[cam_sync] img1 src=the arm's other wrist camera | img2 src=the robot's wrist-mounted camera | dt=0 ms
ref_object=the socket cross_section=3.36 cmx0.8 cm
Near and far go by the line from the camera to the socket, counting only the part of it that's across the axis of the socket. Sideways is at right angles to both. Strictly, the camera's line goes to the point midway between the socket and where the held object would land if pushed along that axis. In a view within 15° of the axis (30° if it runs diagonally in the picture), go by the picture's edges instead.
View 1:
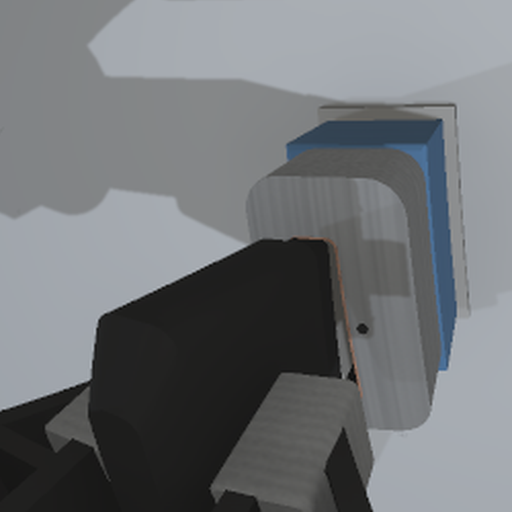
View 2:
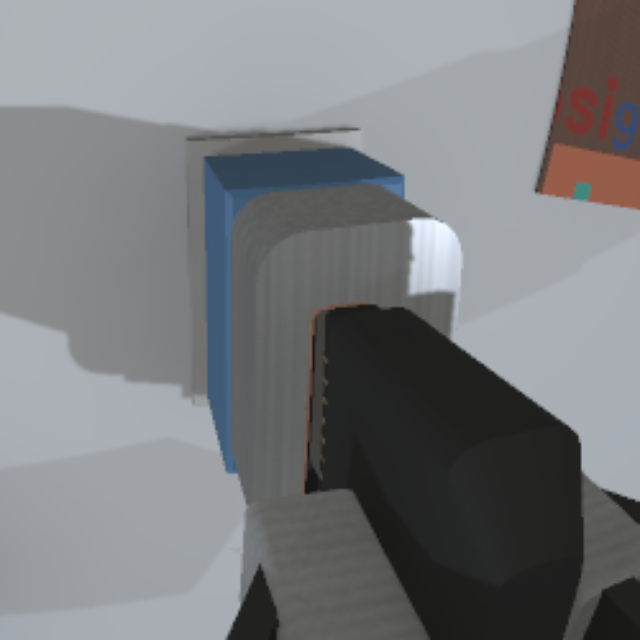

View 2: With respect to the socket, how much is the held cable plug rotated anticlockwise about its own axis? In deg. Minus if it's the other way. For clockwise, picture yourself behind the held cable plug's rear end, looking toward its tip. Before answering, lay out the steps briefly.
Across its tip, its midline runs from (321, 425) to (376, 419)
Matched to the socket, that would run from (321, 426) to (376, 419)
So it's rolled about 1° clockwise
Final answer: -1
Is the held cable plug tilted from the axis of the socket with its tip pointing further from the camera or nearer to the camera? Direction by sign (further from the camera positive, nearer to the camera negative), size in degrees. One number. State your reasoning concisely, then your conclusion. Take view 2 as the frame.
Tip at (349, 422)
30 mm back along its center line: (427, 545)
If it were straight, that would be at (437, 571)
The difference has a component of 25.6 px nearer to the camera
At about 6.08 px/mm, that's 25.6 / 6.08 = 4.2 mm
Its rear end leans asin(4.2 / 30) = 8° that way, so its tip points further from the camera
Final answer: +8
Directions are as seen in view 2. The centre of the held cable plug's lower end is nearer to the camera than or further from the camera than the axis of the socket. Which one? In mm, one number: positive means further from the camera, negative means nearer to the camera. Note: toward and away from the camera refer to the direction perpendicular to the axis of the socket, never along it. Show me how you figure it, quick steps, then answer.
View 2: tip at (349, 422), socket at (337, 415)
View 1: tip at (316, 331), socket at (325, 325)
Let g be the gap along the axis, d the offset away from view 2's camera, and s the offset to the right in view 2
s ≈ 0.8 mm
In view 2 it looks 1.6 mm out along the axis: 0.6 g + 0.8 d - 0.01 s = 1.6
In view 1 it looks -0.8 mm across the axis (right is positive): 0.87 d + 0.49 s = -0.8
Solving: g = 4.5 mm, d = -1.4 mm
Final answer: -1.4
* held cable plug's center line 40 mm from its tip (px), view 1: (189, 458)
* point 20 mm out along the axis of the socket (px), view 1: (287, 391)
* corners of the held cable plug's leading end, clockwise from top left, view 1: (287, 236), (328, 240), (348, 415), (309, 409)
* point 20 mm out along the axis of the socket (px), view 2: (386, 500)
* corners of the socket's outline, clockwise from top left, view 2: (313, 310), (372, 302), (355, 502), (302, 511)
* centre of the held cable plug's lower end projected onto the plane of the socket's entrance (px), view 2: (339, 405)
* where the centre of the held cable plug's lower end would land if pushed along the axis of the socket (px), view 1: (324, 318)
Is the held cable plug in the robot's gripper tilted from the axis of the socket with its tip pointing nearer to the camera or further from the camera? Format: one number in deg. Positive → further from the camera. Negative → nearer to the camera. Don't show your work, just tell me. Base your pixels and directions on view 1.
+5
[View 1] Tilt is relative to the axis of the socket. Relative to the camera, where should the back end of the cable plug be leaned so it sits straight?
Away from the camera
